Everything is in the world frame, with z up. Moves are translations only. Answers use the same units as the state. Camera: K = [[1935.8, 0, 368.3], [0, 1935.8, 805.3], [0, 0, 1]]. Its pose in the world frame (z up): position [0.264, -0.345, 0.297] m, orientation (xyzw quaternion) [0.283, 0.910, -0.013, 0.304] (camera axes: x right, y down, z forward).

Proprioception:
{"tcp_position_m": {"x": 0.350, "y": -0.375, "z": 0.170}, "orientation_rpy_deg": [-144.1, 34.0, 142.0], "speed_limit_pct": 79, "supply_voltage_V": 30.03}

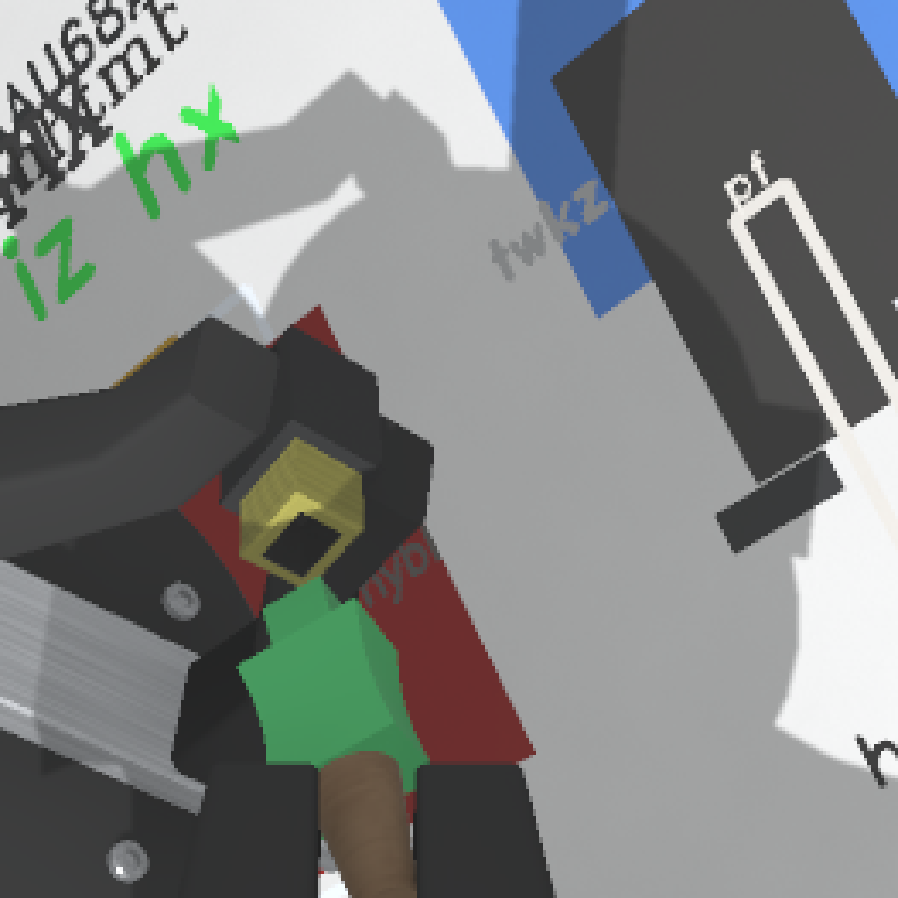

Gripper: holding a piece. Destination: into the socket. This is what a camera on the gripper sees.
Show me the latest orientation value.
[-144.1, 34.0, 142.0]

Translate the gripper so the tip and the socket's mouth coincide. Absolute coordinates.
{"x": 0.350, "y": -0.382, "z": 0.165}
